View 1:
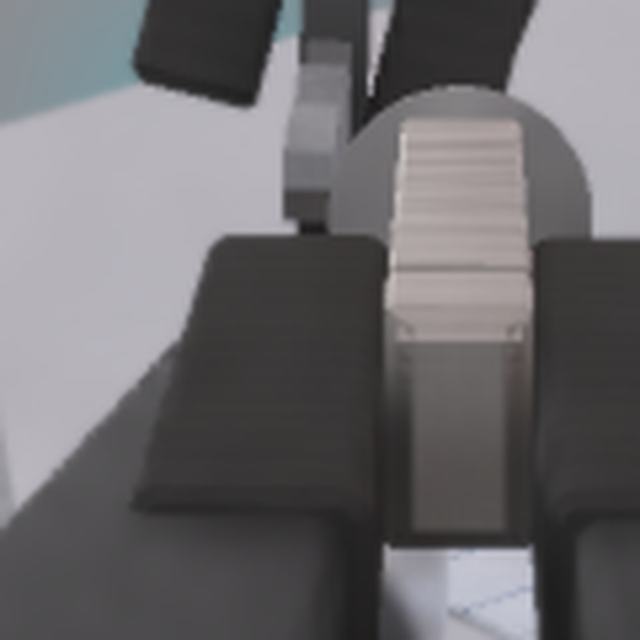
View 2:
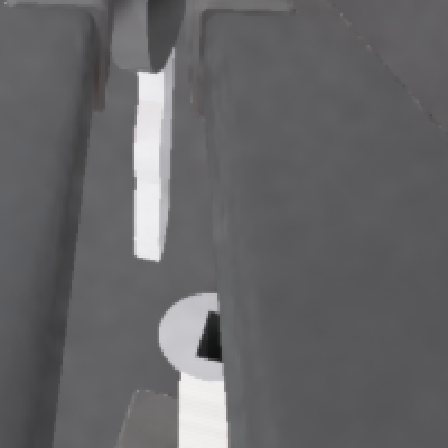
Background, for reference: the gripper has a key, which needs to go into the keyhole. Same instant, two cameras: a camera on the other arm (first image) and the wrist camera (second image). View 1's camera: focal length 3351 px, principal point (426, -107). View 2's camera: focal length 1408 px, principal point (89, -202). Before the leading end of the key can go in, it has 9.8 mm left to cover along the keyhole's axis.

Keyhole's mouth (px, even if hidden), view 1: (460, 215)
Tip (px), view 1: (308, 170)
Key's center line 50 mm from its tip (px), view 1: (343, 31)
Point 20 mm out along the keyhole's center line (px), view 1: (460, 125)
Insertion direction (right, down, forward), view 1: [-0.01, 0.14, -0.99]
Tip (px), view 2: (149, 252)
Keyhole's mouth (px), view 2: (215, 336)
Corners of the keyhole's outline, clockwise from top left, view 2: (209, 310), (235, 316), (222, 363), (195, 357)
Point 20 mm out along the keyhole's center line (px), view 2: (222, 193)
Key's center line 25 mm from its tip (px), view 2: (155, 55)
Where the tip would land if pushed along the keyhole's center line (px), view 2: (148, 320)
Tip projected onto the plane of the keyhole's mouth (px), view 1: (298, 217)
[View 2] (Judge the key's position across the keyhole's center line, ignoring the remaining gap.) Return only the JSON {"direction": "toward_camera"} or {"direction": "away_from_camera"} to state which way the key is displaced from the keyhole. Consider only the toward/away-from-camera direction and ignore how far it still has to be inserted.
{"direction": "away_from_camera"}
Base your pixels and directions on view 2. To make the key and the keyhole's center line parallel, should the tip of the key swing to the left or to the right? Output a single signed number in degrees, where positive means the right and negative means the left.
0
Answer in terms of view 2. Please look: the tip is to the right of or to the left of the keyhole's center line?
Left
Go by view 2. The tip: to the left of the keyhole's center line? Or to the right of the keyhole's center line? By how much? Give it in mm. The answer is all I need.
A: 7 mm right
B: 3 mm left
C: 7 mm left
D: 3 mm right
C
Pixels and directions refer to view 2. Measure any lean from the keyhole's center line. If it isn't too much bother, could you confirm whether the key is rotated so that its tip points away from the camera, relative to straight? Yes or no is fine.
No
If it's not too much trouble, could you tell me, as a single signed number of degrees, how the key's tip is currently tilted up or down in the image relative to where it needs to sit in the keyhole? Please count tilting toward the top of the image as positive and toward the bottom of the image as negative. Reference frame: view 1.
+3°
